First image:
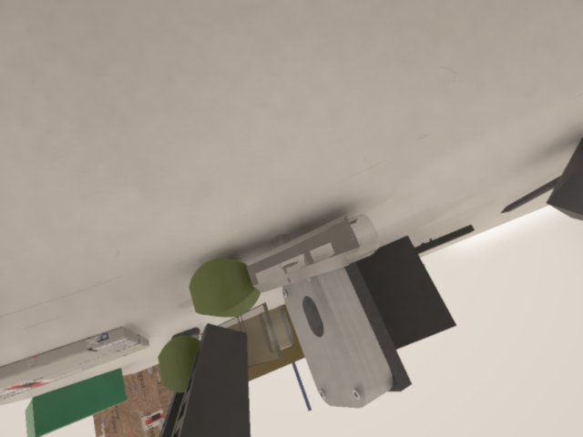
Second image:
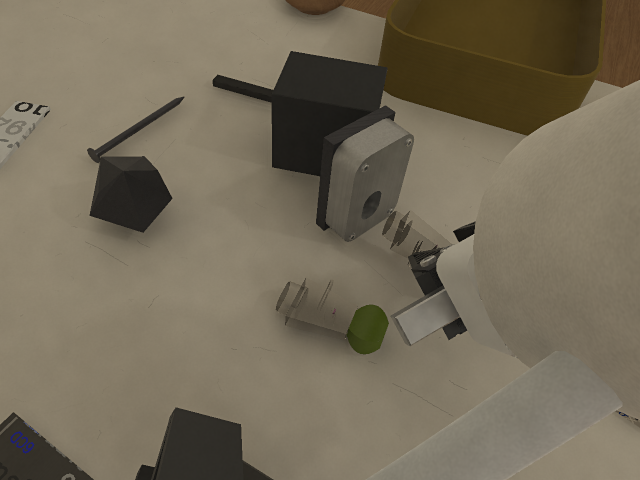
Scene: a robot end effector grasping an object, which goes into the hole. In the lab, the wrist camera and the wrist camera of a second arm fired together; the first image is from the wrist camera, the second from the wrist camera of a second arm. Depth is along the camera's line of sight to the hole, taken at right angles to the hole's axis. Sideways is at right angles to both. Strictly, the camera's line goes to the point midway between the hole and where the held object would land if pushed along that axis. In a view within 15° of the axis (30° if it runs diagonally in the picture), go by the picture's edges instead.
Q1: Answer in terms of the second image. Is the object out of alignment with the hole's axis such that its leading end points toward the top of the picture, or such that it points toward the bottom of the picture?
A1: down
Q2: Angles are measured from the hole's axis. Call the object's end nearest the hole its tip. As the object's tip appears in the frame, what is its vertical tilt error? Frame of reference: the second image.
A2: Tip tilted down
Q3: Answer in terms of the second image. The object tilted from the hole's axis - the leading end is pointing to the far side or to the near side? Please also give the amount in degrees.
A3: near side, 7°
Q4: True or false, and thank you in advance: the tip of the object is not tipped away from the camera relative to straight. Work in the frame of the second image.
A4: True
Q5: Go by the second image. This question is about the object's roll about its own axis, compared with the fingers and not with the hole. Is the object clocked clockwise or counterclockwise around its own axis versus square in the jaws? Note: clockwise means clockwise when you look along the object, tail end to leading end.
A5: clockwise
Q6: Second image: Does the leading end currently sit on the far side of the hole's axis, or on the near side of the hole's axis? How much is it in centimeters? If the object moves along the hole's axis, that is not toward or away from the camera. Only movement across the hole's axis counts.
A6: near side, 0.02 cm
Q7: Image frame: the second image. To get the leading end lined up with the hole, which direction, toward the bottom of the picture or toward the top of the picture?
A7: up
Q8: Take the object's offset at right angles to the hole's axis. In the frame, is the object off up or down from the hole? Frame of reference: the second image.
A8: down
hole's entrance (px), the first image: [312, 316]
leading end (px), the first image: [286, 325]
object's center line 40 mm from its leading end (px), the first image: [189, 360]
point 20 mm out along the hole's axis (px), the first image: [273, 332]
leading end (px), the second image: [389, 223]
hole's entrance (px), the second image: [371, 205]
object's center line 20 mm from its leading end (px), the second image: [423, 245]
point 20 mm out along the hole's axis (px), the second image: [399, 229]
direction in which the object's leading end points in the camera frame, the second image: [-0.77, -0.54, 0.33]
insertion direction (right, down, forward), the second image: [-0.66, -0.61, 0.44]
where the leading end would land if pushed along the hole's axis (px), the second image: [369, 207]
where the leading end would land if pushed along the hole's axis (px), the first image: [313, 314]
